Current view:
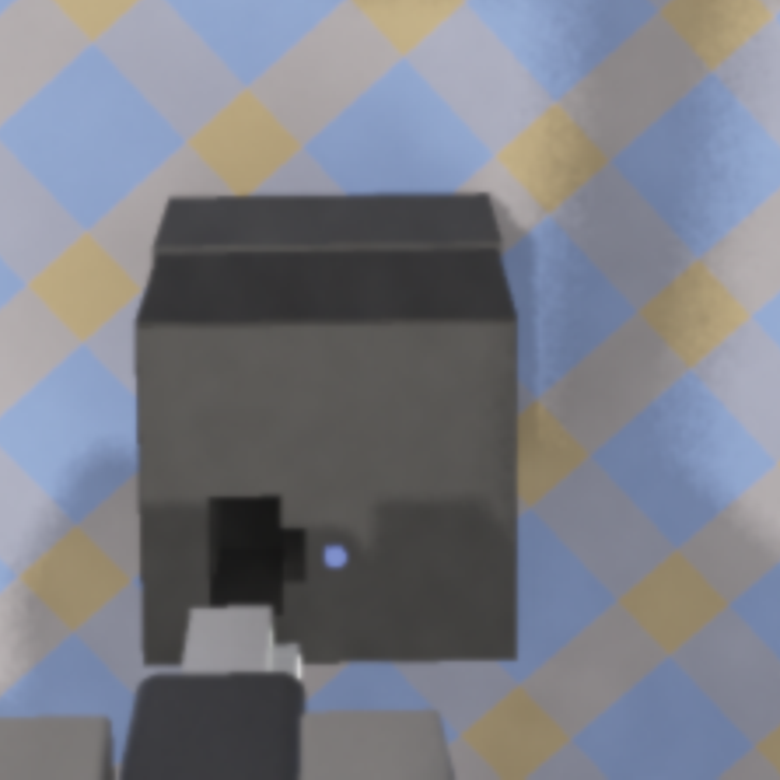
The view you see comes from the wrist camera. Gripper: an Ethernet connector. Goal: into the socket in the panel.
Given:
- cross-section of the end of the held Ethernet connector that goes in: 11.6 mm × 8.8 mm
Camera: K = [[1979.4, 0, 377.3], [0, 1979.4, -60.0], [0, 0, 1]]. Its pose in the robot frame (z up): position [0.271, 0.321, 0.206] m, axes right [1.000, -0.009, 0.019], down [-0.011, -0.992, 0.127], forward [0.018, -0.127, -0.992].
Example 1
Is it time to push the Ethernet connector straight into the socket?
Yes. It's lined up and straight, so slide it straight in.
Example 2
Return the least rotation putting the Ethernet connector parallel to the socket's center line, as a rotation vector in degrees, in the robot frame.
[0, 0, 0]
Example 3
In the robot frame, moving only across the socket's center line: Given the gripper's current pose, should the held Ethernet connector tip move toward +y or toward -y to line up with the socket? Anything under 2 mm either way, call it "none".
none
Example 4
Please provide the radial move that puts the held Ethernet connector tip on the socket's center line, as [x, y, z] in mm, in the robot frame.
[0.0, 0.0, 0.0]
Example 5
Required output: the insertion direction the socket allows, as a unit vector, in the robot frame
[0.00, 0.00, -1.00]
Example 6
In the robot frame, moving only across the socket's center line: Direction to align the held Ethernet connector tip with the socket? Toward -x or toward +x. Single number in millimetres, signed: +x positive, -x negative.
0.0
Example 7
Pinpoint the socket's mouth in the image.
[245, 556]
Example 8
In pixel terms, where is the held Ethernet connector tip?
[233, 672]
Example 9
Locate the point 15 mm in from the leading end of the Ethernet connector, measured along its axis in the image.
[222, 770]
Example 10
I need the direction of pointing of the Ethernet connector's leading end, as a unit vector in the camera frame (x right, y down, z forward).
[-0.02, -0.13, 0.99]
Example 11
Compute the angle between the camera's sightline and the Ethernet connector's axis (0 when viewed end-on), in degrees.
27.7°
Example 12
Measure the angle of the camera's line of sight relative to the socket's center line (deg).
24.7°
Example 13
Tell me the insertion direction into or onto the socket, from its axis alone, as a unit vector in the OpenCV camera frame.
[-0.02, -0.13, 0.99]
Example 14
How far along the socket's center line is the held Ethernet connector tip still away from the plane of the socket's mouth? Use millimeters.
22.0 mm
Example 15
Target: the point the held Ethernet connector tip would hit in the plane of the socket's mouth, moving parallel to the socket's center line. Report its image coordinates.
[245, 557]
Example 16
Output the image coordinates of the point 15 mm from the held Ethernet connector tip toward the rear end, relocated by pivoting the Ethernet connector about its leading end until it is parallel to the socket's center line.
[222, 770]
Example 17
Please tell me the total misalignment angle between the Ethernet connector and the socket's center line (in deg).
0.0°
